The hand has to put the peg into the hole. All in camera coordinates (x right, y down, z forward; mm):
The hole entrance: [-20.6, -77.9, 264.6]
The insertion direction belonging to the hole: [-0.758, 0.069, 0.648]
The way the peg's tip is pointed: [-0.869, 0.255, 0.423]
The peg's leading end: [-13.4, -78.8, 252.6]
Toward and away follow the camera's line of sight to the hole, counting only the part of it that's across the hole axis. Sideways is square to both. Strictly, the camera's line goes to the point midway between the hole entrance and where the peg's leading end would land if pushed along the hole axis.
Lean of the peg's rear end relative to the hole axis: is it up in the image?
Yes
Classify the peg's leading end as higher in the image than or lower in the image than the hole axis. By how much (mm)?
Higher, 2.0 mm
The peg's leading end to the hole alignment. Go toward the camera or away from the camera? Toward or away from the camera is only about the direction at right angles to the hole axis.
Away
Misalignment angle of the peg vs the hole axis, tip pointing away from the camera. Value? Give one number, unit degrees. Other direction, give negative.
-18
